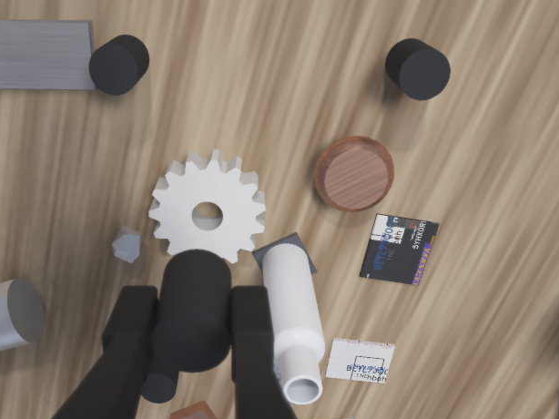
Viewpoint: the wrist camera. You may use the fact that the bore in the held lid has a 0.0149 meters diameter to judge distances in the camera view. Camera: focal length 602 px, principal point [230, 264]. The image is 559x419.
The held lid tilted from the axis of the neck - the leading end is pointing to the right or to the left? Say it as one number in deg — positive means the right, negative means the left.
0.0
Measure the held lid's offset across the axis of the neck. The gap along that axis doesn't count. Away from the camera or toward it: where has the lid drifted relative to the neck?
Toward it
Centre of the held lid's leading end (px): [197, 277]
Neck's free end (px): [302, 390]
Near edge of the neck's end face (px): [302, 376]
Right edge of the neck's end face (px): [322, 389]
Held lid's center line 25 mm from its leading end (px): [192, 335]
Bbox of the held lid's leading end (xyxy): [163, 248, 231, 305]
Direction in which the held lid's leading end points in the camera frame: [0.01, -0.52, 0.85]
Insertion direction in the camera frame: [0.00, -0.52, 0.85]
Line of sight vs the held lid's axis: 33.0°
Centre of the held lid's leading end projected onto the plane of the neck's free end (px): [201, 236]
